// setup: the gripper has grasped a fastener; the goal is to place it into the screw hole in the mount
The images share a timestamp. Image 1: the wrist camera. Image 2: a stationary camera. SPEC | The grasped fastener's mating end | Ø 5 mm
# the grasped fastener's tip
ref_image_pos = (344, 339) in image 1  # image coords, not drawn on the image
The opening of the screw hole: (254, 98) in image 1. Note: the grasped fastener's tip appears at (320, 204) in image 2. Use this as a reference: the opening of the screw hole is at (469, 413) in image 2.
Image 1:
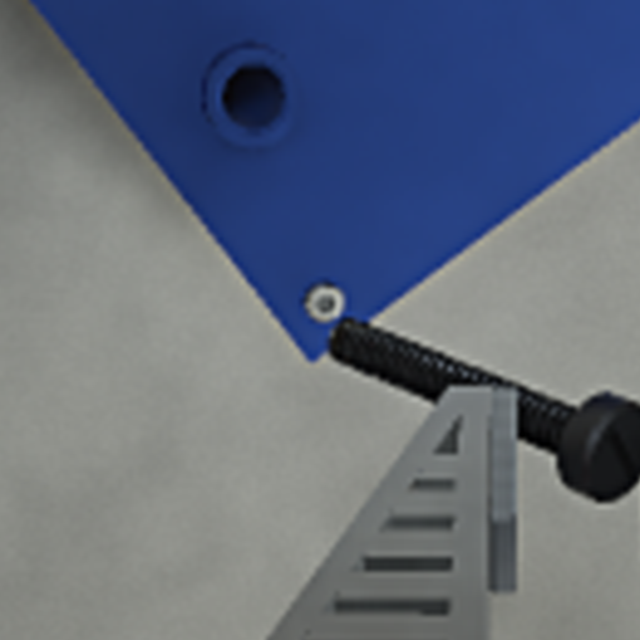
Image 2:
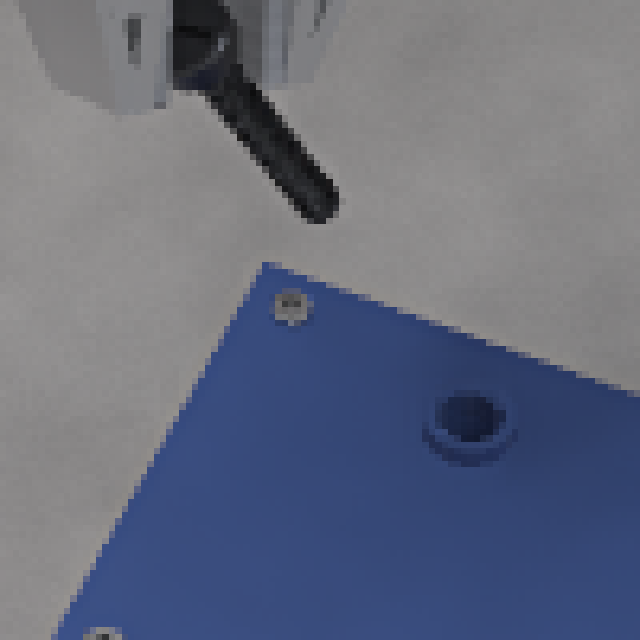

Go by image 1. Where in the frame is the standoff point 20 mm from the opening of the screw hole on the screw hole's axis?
(297, 145)
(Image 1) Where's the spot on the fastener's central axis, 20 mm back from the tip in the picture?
(479, 395)
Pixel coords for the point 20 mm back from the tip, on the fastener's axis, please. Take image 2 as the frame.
(250, 116)
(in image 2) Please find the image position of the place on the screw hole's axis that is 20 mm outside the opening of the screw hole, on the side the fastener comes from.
(476, 291)
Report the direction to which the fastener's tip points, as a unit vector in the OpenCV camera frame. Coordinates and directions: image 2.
[0.21, 0.21, 0.95]
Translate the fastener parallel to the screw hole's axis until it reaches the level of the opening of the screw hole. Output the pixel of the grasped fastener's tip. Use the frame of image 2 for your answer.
(319, 303)
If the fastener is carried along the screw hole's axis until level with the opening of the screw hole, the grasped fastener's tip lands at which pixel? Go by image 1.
(308, 290)
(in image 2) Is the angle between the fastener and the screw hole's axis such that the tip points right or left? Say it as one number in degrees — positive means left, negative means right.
-20
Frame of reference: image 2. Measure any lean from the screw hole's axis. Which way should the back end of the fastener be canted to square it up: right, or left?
It should be canted right.
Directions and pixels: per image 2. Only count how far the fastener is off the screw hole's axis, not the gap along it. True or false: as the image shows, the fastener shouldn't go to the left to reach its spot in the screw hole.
True
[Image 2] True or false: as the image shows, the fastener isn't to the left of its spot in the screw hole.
False
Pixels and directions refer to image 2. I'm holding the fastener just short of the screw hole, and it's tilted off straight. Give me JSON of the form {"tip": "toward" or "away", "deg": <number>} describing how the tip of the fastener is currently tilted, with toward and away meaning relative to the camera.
{"tip": "away", "deg": 16}
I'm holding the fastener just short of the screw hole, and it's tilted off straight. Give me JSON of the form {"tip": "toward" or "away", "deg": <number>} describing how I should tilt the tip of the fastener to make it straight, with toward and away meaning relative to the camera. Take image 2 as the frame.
{"tip": "toward", "deg": 16}
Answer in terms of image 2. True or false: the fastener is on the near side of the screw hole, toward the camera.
False
